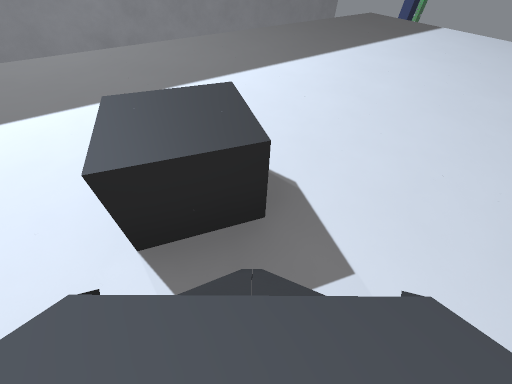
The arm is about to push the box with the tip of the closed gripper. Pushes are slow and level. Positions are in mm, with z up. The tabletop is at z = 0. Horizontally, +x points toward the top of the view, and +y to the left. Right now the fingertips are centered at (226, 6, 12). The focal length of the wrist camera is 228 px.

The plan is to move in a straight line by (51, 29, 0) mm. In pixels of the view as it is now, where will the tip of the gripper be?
(205, 196)

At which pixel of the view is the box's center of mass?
(187, 160)

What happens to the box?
It slides along with almost no turn.
